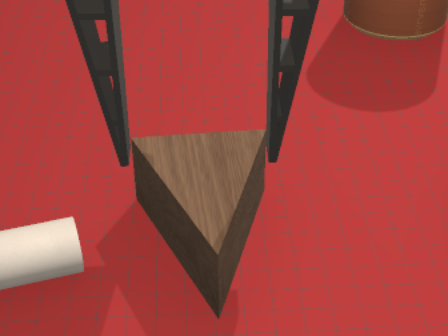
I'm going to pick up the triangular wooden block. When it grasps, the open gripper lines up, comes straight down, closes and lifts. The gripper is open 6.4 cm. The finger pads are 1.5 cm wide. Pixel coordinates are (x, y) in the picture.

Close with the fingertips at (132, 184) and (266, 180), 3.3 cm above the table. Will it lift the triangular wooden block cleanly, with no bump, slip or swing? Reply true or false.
true
